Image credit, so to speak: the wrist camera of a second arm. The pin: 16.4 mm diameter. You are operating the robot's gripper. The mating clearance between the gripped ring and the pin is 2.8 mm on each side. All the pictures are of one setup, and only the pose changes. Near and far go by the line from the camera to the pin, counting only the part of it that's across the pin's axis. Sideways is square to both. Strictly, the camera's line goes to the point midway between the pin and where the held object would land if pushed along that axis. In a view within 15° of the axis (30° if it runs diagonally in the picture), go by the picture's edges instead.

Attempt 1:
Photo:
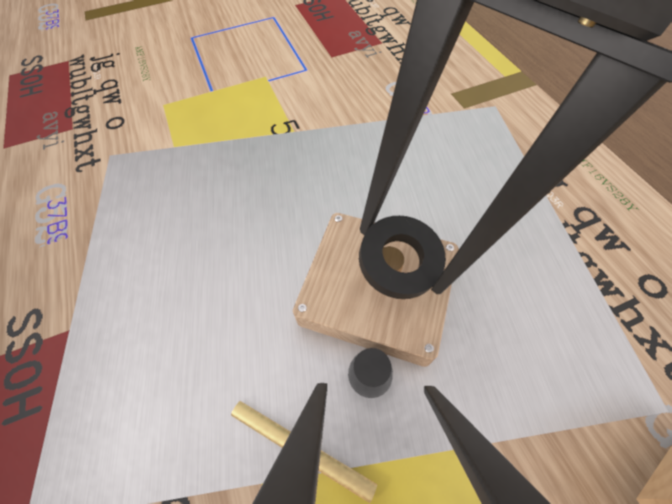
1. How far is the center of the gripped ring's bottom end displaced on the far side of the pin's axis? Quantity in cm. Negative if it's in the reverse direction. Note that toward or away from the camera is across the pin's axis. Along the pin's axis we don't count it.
-0.26
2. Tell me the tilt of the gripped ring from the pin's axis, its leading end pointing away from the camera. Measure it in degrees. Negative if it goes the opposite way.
3.3
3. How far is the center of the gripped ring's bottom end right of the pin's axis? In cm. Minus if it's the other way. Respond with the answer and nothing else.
0.51
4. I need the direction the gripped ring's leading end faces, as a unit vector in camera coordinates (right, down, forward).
[-0.07, 0.41, 0.91]

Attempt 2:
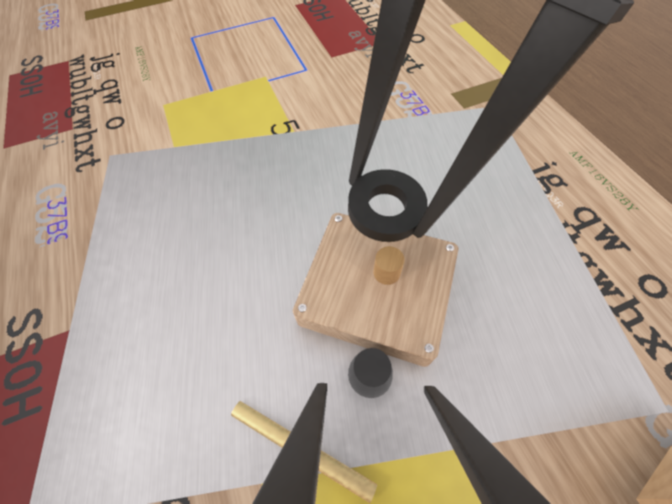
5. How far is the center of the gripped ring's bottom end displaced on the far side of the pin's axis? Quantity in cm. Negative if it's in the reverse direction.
2.83
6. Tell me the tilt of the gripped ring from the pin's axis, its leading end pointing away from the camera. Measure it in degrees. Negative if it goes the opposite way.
1.2
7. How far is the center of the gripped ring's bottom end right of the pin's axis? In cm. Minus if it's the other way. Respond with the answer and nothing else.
-0.76
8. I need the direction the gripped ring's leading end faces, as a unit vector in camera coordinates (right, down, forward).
[0.00, 0.47, 0.88]

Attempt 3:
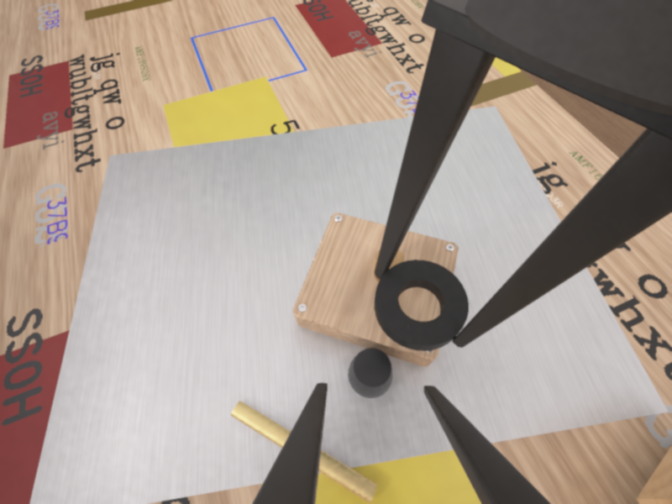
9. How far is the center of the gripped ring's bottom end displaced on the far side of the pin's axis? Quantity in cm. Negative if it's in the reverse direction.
-2.42
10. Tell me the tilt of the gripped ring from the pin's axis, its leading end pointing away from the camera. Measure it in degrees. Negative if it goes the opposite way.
-0.8
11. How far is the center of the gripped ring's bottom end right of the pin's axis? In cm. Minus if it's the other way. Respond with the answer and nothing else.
2.22
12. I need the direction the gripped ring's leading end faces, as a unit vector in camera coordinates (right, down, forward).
[0.05, 0.51, 0.86]
